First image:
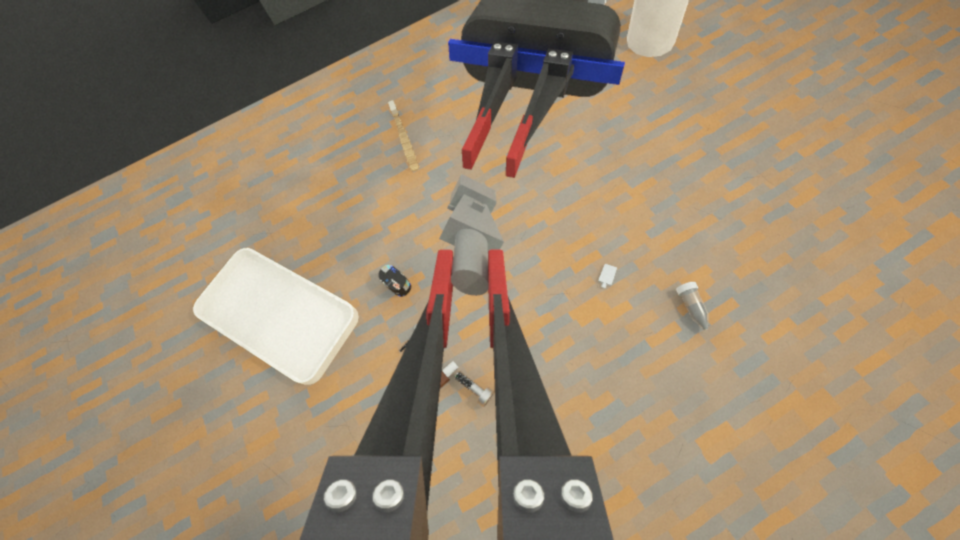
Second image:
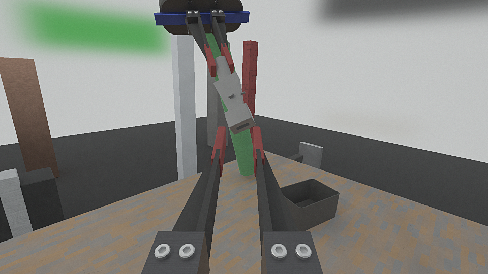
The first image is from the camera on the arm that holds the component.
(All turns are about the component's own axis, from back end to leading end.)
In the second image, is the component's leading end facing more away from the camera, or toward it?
Toward

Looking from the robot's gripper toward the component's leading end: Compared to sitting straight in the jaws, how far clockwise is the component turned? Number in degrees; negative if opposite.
27

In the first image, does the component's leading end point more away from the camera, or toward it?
Away
